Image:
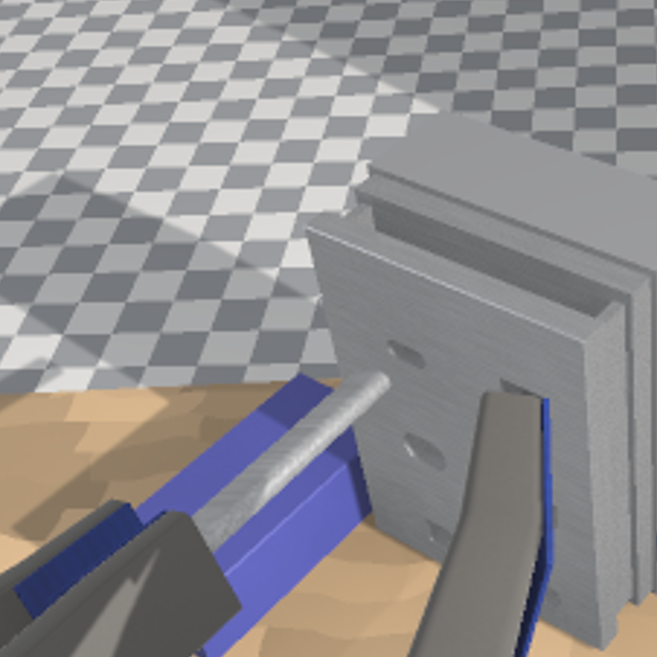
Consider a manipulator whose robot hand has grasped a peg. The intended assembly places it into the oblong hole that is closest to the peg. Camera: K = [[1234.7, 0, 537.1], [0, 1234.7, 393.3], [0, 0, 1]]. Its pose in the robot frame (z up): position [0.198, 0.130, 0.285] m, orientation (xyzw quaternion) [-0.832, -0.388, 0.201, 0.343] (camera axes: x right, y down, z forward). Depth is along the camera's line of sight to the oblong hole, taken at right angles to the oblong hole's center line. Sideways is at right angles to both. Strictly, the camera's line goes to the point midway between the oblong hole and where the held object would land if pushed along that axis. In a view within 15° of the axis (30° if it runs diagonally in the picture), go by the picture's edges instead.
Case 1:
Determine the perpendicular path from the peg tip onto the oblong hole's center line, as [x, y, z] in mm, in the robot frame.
[0.1, 0.0, -1.1]
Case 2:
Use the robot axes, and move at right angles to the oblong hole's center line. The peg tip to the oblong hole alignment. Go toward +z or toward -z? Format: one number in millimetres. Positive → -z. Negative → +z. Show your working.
Move toward the bottom of the picture ≈ 0.8 mm, along [0.73, 0.21, -0.65]
Move further from the camera ≈ 0.8 mm, along [-0.63, -0.18, -0.76]
z: 0.8 × -0.65 + 0.8 × -0.76 = -1.1 mm
=> +1.1
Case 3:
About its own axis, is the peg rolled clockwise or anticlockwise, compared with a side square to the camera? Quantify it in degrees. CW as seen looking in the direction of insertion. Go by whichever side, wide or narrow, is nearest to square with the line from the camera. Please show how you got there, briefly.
Across its tip, its midline runs from [366, 371] to [375, 391]
Square to the camera, that would run from [363, 372] to [378, 389]
So it's rolled about 27° clockwise
=> 27° clockwise
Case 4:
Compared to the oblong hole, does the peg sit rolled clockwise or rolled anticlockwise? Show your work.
Across its tip, its midline runs from [366, 371] to [375, 391]
Matched to the oblong hole, that would run from [370, 371] to [371, 390]
So it's rolled about 23° anticlockwise
=> Anticlockwise
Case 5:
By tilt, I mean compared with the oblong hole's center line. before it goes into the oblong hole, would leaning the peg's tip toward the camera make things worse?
no
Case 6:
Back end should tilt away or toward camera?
away
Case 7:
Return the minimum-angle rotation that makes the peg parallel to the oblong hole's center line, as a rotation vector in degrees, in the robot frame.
[7, 2, -7]
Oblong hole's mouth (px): [406, 354]
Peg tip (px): [370, 381]
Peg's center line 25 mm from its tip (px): [307, 439]
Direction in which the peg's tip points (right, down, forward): [0.48, -0.53, 0.69]
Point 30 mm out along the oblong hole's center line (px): [323, 427]
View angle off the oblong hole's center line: 59°
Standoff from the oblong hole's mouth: 12.8 mm
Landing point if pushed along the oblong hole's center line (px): [405, 351]
